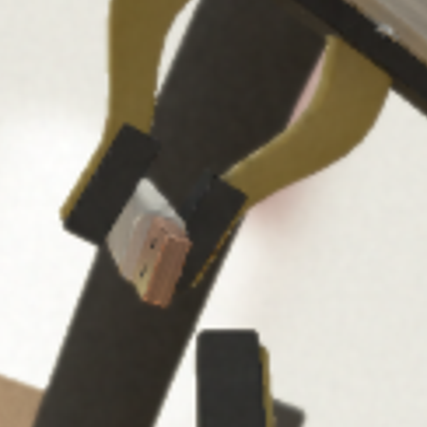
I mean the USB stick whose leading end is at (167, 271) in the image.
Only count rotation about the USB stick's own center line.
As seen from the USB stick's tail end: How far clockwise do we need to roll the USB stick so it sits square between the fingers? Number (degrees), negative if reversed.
-12
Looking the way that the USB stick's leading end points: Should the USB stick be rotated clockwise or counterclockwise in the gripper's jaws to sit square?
counterclockwise
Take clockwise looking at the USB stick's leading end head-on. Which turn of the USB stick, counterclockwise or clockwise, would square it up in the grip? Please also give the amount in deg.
12 degrees clockwise
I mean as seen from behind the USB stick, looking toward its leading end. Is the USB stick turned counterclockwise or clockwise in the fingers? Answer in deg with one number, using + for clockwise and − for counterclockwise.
+12
